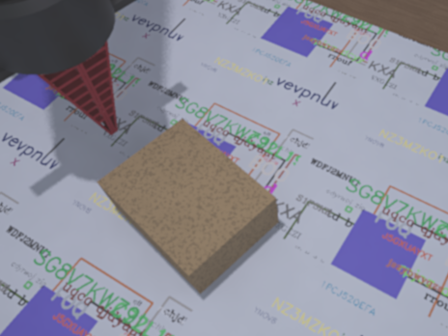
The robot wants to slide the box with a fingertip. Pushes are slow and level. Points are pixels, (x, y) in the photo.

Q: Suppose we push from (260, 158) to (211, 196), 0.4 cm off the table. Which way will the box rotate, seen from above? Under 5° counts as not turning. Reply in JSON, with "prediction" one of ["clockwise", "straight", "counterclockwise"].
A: {"prediction": "straight"}
